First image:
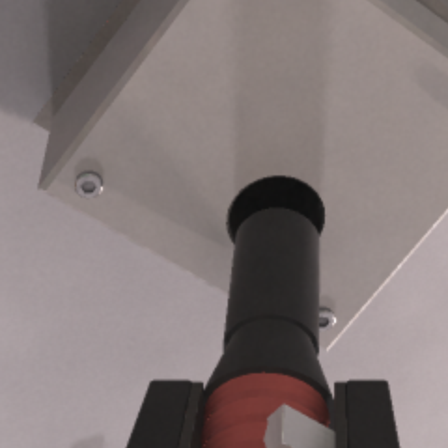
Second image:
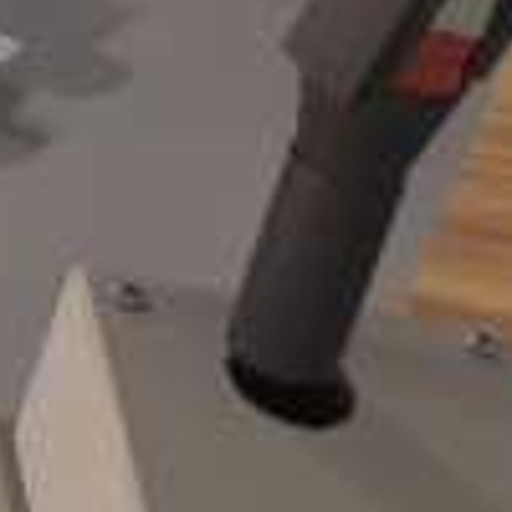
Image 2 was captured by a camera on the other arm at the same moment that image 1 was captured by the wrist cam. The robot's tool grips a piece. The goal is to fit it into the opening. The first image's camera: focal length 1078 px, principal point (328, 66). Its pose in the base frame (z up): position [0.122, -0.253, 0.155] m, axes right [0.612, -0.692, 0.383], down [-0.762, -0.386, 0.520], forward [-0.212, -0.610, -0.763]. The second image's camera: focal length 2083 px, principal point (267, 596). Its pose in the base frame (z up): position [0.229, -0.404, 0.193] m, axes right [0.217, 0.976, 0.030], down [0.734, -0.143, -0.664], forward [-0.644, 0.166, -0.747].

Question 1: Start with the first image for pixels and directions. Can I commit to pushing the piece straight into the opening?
No. Swing the piece's tail end 9.5 degrees right and 7.1 degrees to the near side, pivoting on its tip. Move the piece 2.6 mm to the near side. Then slide it straight in.

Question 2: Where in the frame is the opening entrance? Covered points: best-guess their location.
(276, 219)

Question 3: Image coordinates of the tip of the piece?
(277, 240)

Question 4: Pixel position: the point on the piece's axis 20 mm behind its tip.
(271, 332)

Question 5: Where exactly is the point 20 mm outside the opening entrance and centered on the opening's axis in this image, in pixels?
(290, 291)

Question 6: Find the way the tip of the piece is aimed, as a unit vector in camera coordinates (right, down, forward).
[0.00, -0.51, 0.86]

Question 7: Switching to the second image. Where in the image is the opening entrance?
(292, 381)

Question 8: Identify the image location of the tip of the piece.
(280, 355)

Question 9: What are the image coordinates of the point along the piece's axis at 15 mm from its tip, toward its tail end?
(323, 234)

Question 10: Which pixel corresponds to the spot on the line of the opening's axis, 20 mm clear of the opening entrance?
(357, 240)

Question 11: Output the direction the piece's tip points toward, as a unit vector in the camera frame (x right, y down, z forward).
[-0.31, 0.81, 0.50]

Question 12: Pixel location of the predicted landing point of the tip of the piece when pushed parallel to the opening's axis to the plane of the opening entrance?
(274, 367)

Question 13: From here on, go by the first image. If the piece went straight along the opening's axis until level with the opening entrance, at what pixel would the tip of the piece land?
(276, 234)

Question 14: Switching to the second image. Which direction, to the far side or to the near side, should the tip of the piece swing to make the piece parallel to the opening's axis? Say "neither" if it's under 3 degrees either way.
Far side
